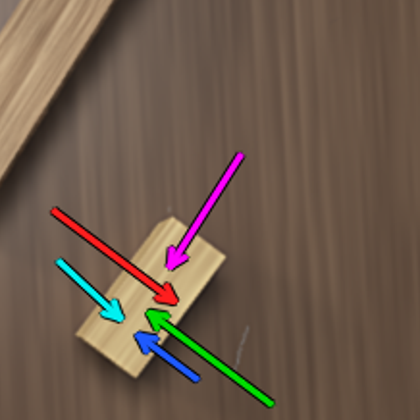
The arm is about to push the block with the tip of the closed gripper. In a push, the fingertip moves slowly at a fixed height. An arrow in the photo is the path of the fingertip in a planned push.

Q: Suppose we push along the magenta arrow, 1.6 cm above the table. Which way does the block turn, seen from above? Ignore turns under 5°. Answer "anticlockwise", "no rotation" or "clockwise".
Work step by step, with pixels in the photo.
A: The push goes from [240, 155] to [170, 266].
In the photo, it goes mostly down.
The center of mass is at [147, 297].
The push's line passes through the center of mass.
Pushing down, through the center of mass, slides it with almost no turn.
Answer: no rotation
